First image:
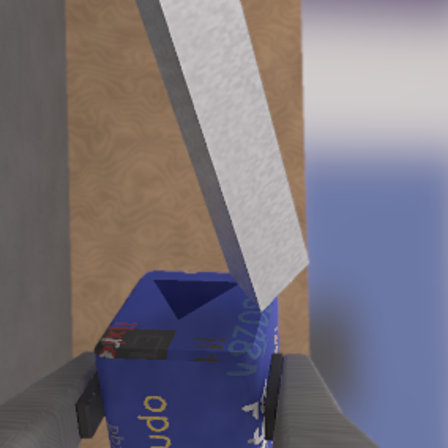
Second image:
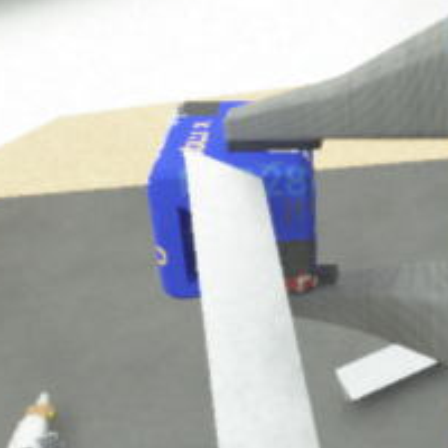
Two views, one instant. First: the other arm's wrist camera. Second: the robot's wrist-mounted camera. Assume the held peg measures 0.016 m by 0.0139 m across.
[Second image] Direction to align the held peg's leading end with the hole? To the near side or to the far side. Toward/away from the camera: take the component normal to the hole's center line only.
Far side

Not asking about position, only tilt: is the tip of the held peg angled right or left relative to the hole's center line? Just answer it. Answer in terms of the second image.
Left

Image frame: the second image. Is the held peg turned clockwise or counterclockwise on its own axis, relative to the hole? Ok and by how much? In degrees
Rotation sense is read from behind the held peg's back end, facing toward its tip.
0.0°

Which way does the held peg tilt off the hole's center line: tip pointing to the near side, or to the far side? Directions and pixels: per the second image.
Near side

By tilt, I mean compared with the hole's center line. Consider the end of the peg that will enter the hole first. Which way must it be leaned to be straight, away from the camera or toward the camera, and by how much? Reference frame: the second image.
Away from the camera, 9.2°
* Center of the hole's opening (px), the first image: (191, 292)
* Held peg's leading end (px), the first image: (267, 284)
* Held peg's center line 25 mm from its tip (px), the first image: (230, 167)
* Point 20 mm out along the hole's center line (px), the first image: (183, 198)
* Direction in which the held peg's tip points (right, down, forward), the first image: [0.21, 0.81, 0.54]
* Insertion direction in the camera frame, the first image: [0.00, 0.90, 0.44]
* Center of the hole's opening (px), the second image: (208, 245)
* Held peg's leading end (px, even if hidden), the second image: (214, 181)
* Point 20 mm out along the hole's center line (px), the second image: (199, 289)
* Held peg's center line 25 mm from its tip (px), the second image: (225, 256)
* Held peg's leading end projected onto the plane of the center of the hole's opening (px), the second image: (215, 173)
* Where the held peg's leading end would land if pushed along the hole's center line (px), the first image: (268, 303)
